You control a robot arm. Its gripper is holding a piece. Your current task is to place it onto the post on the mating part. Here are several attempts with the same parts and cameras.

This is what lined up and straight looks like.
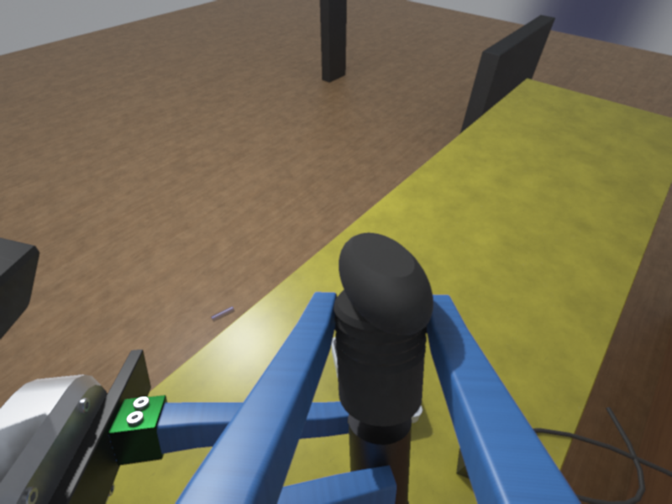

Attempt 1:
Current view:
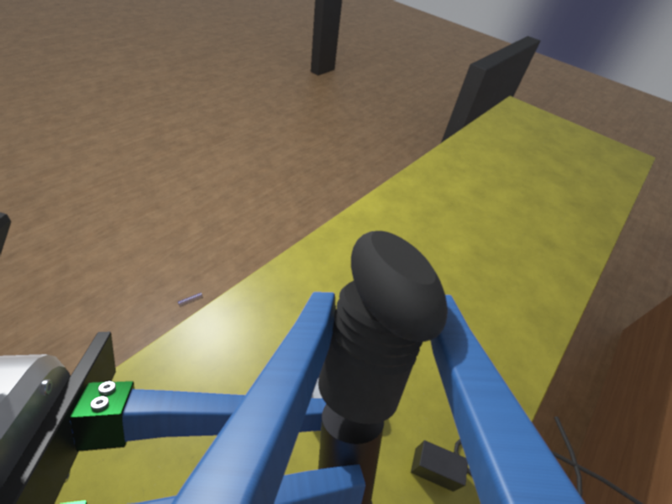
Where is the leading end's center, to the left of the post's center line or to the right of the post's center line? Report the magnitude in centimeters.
0.07 cm right
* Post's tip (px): (353, 416)

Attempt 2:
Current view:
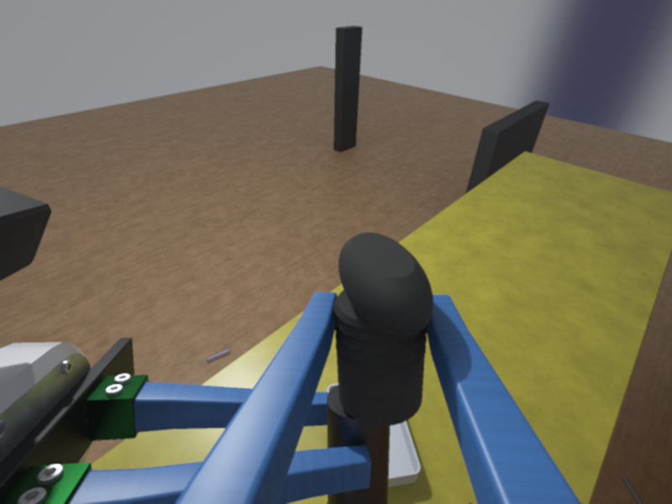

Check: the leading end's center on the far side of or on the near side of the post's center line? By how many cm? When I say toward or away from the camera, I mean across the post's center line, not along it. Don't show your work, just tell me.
0.13 cm to the near side

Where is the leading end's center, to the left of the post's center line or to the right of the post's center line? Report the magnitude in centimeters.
0.77 cm right

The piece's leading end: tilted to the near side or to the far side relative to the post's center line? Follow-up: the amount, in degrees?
10.3° to the far side
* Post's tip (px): (358, 398)

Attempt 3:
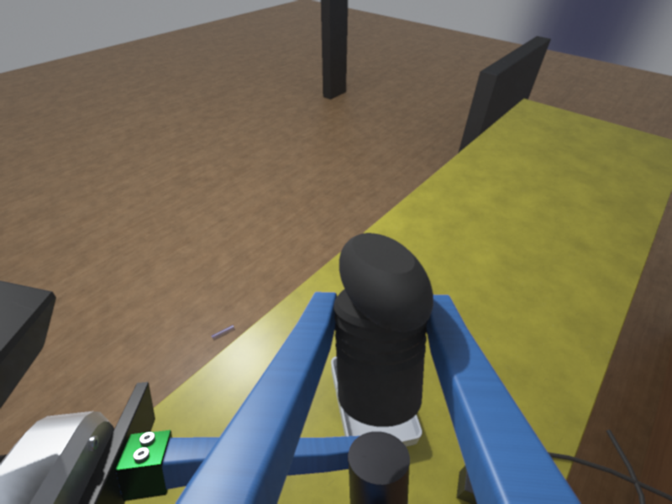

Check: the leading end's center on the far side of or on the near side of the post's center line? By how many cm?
0.01 cm to the far side

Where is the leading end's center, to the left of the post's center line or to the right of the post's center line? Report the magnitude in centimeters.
0.01 cm right

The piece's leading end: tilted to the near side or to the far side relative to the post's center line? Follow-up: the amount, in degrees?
0.0°
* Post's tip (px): (378, 455)

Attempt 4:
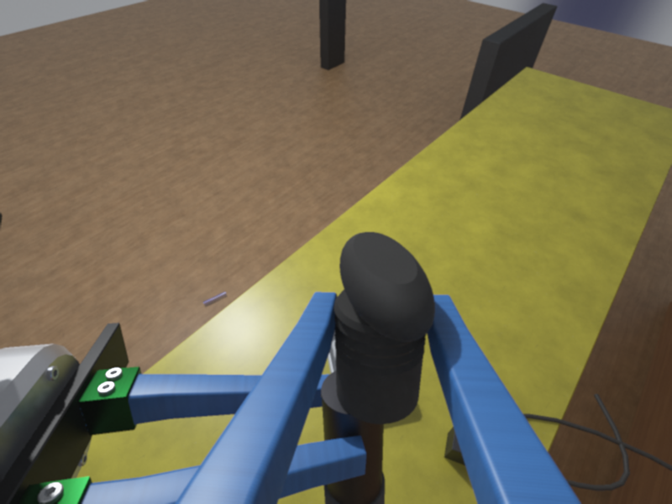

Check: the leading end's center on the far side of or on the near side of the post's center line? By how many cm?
0.08 cm to the near side

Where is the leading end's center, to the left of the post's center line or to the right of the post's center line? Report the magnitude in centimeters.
0.90 cm right

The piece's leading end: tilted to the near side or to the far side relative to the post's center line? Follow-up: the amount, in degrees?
1.6° to the far side
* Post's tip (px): (352, 388)

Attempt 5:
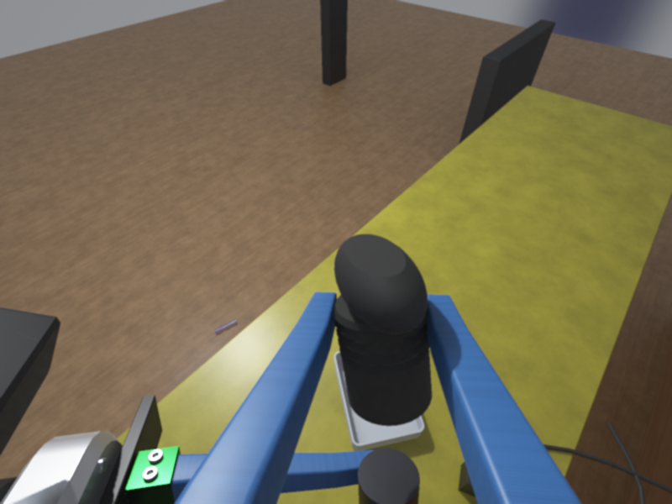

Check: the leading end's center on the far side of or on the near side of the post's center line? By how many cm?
0.51 cm to the far side

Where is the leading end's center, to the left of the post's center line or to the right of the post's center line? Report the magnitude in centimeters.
0.03 cm left
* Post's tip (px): (388, 474)

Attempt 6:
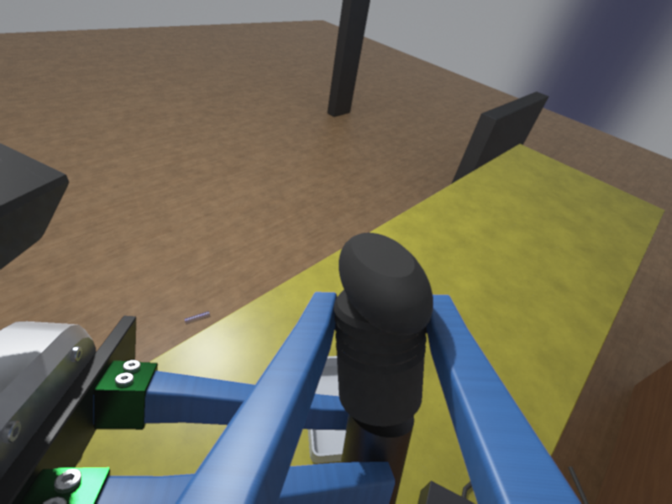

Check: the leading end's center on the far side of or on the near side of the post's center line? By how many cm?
0.10 cm to the far side

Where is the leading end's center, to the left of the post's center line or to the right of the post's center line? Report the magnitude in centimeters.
0.20 cm left

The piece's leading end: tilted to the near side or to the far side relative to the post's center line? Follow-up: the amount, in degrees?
7.2° to the far side
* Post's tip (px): (381, 412)

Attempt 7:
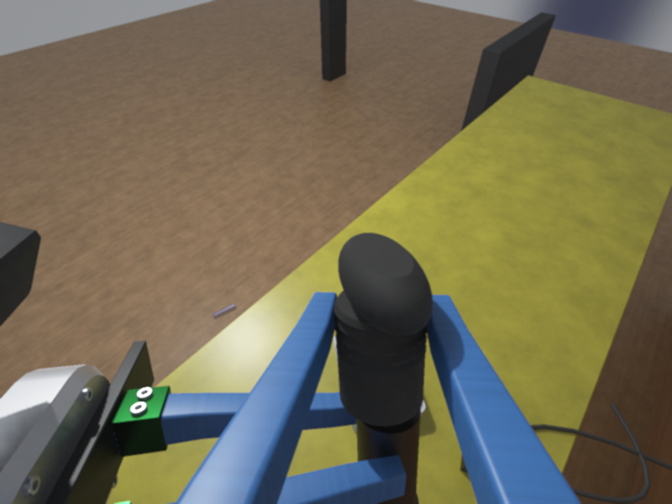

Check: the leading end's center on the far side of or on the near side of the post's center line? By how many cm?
0.03 cm to the far side

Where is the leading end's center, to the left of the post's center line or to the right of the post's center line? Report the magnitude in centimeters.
0.26 cm left

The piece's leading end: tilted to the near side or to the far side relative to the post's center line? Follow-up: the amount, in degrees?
0.1° to the far side
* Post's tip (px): (388, 406)
